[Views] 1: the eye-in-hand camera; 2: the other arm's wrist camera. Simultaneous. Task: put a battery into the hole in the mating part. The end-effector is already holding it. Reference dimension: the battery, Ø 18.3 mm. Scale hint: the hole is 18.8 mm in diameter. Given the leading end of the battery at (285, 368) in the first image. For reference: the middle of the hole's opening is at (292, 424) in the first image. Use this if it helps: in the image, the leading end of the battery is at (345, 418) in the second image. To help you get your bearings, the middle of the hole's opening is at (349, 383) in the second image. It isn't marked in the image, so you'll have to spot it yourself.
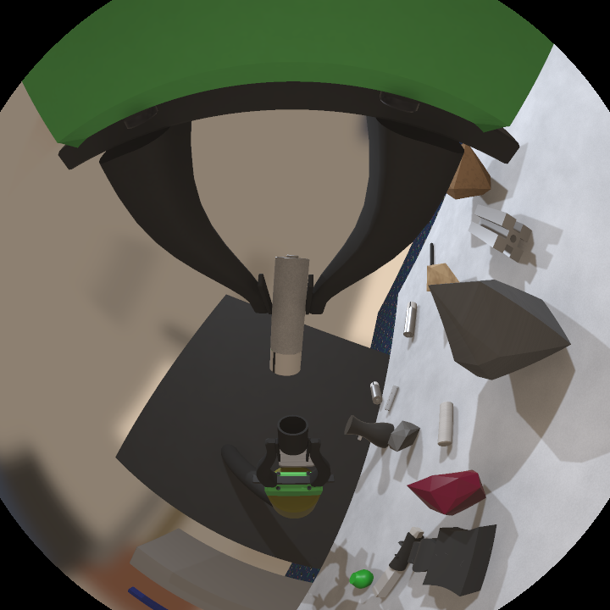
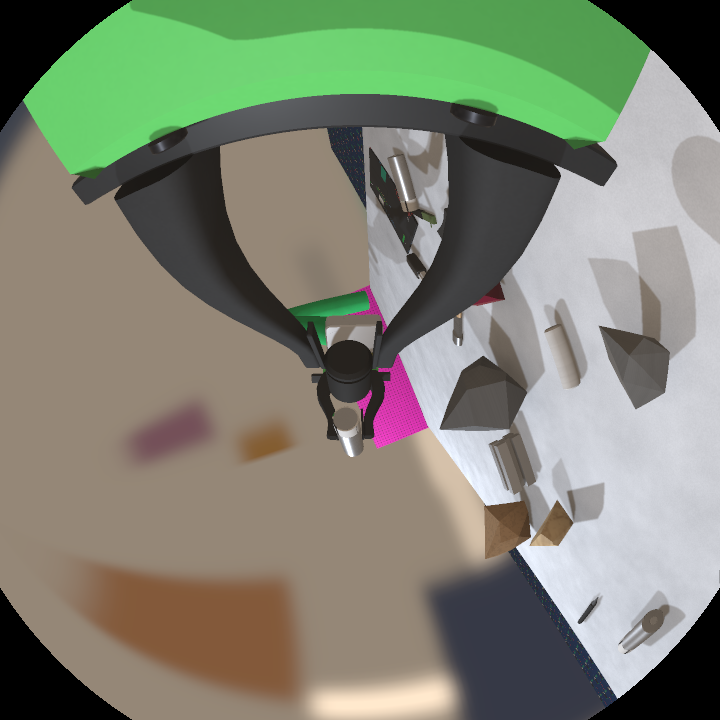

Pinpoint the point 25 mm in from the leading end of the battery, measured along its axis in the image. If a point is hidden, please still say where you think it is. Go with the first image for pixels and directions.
(287, 329)

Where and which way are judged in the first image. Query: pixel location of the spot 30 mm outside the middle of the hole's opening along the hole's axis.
(292, 390)

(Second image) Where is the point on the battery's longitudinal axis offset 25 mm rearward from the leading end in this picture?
(349, 431)

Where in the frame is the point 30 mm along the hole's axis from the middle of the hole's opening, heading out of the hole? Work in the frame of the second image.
(351, 408)

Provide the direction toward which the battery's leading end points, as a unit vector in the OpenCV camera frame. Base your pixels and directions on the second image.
[-0.06, -0.59, -0.81]

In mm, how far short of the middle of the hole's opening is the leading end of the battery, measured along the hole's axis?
46.4 mm

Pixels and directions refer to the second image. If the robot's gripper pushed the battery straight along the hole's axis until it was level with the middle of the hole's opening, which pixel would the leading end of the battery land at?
(341, 384)

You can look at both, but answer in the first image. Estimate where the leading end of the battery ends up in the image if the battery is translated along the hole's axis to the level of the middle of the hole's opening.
(286, 424)

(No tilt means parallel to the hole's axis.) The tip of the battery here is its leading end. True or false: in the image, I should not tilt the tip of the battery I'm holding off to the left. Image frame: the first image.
True

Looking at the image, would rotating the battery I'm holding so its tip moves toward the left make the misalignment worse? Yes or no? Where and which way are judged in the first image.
Yes

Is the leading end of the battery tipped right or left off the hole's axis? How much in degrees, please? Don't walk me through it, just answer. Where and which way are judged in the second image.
3 deg left

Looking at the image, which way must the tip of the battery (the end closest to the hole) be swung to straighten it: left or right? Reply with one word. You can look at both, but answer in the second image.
right

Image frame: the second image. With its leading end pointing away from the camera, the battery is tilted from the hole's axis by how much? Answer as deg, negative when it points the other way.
1

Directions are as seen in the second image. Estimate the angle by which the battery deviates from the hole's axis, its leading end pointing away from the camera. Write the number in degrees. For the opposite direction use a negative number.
1
